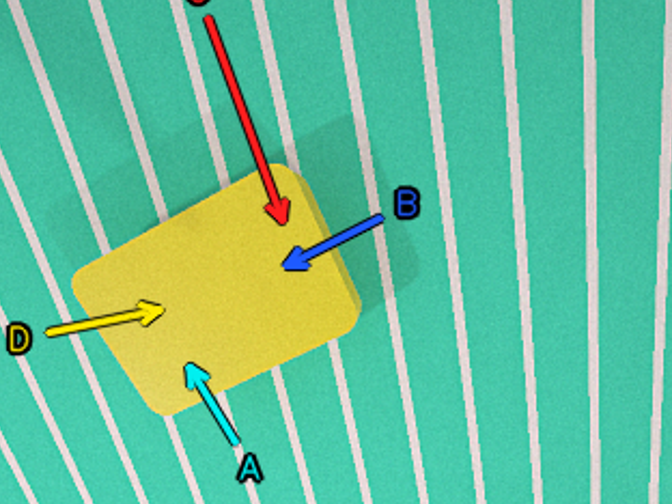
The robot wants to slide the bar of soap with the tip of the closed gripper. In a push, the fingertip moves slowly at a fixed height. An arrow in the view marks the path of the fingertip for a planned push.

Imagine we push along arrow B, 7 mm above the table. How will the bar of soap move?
It slides along with almost no turn.
